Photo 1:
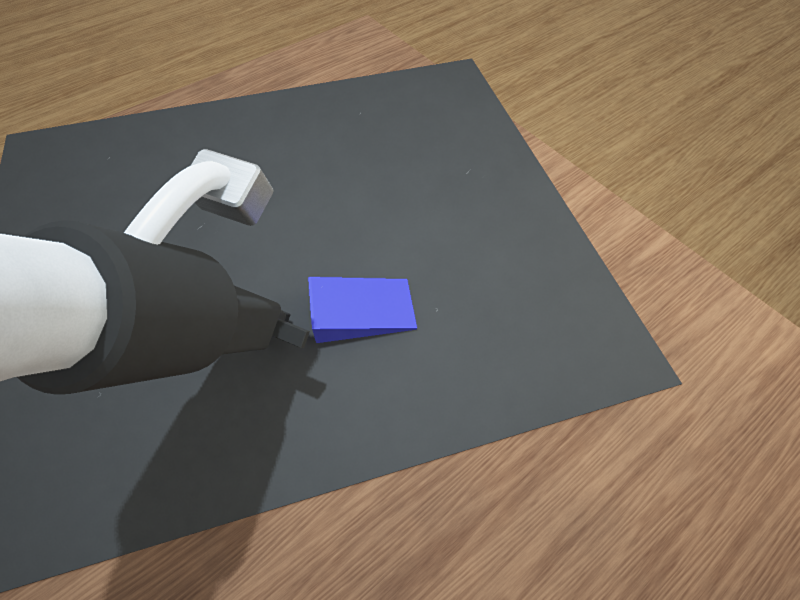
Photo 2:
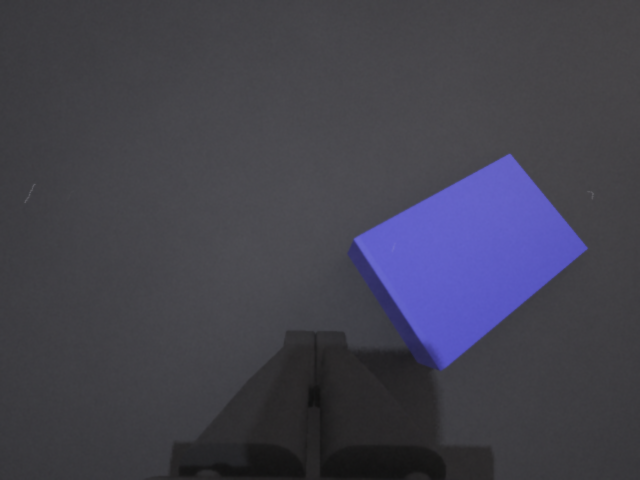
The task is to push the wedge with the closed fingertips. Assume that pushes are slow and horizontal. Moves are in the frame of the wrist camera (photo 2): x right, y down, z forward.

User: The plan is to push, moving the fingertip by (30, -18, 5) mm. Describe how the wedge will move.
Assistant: It slides along with almost no turn.

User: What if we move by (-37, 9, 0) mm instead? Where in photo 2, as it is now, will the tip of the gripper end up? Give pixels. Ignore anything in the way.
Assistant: (205, 367)

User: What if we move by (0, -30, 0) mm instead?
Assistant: (315, 250)
